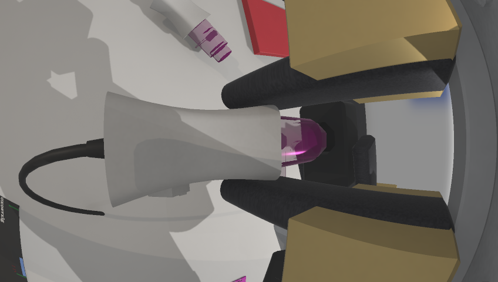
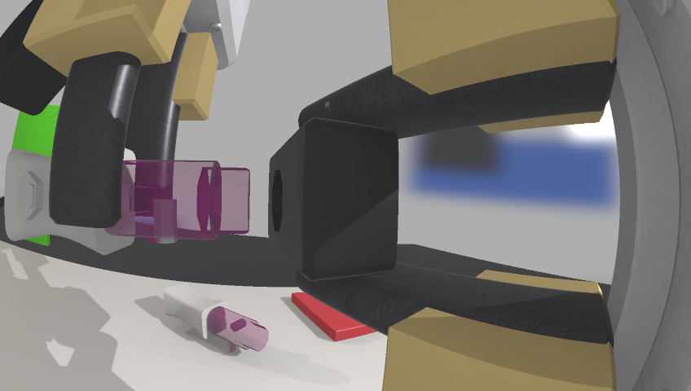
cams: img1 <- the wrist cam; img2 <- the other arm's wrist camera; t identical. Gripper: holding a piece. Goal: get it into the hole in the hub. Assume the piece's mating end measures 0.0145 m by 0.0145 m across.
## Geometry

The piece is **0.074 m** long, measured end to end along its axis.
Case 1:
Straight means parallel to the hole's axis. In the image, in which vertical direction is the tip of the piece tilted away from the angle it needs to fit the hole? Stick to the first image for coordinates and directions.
Down
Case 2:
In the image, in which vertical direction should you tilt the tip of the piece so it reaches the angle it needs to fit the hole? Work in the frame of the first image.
Up
